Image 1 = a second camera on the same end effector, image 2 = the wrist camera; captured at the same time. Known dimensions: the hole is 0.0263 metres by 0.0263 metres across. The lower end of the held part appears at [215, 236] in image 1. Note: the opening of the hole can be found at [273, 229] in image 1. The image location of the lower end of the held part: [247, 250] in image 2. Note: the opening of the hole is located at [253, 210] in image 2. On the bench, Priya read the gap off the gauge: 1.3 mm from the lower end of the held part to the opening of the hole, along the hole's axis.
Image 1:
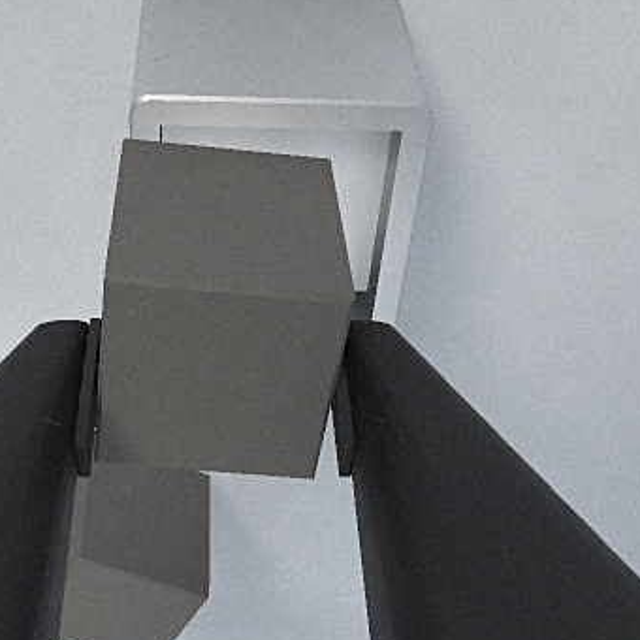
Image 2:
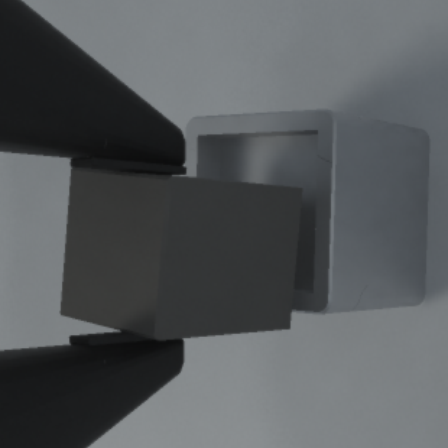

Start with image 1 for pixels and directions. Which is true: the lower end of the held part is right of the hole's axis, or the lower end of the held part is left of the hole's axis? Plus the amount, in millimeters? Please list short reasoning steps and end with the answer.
Leading end at [215, 236], hole at [273, 229]
Gap along the axis ≈ 1.3 mm
Pushed straight in, it lands at [215, 229]
Its miss has a component of 57.6 px left
Scale that way ≈ 8.61 px/mm
Offset = 57.6 / 8.61 = 6.7 mm
=> left, 6.7 mm

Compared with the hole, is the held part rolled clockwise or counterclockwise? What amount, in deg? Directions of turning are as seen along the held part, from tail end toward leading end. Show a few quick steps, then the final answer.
Across its leading end, its midline runs from [122, 227] to [308, 245]
Matched to the hole, that would run from [121, 234] to [309, 238]
So it's rolled about 5° clockwise
=> clockwise, 5°

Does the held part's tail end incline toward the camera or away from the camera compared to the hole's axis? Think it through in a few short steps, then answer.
Leading end at [215, 236]
20 mm back along its center line: [216, 338]
If it were straight, that would be at [216, 348]
The difference has a component of 10.1 px toward the camera
At about 7.54 px/mm, that's 10.1 / 7.54 = 1.3 mm
Its tail end leans asin(1.3 / 20) = 4° that way, so its leading end points away from the camera
=> toward

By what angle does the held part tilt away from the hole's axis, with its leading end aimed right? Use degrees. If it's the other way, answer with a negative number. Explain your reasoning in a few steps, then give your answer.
Leading end at [215, 236]
20 mm back along its center line: [216, 338]
If it were straight, that would be at [216, 348]
The difference has a component of 1.1 px right
At about 9.84 px/mm, that's 1.1 / 9.84 = 0.1 mm
Its tail end leans asin(0.1 / 20) = 0° that way
=> 0

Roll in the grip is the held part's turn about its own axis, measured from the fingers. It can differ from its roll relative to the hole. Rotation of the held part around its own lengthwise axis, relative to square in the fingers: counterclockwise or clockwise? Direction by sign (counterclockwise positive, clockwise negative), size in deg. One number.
-6
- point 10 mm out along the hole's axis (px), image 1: [277, 281]
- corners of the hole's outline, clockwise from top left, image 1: [160, 125], [402, 131], [371, 320], [161, 315]
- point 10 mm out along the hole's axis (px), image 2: [212, 208]
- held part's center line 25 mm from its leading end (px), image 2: [127, 249]
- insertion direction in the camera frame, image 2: [0.56, 0.01, 0.83]
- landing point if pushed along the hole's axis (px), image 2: [252, 250]
